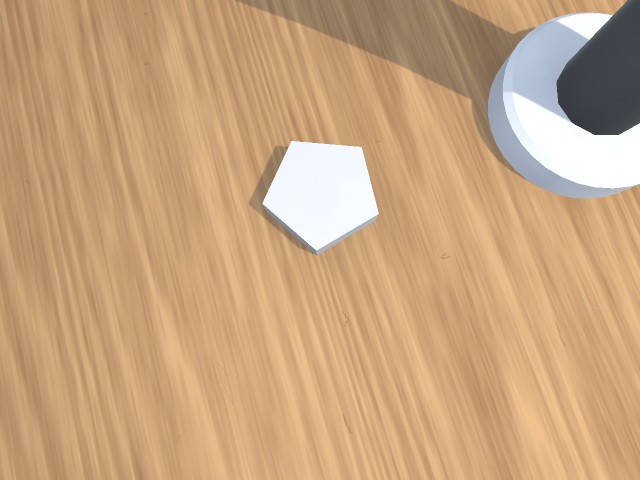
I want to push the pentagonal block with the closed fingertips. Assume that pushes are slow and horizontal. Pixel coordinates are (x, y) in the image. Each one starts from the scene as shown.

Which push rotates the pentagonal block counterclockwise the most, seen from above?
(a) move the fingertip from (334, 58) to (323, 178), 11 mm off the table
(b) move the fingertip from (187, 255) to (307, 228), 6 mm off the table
(b)

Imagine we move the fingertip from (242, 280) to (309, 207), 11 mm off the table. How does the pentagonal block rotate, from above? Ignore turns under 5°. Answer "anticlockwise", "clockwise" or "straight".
straight

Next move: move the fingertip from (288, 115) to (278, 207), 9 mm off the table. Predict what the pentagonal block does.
It slides, and turns counterclockwise by about 45° (seen from above).

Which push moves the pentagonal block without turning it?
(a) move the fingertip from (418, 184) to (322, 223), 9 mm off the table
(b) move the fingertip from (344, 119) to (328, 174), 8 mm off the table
(b)
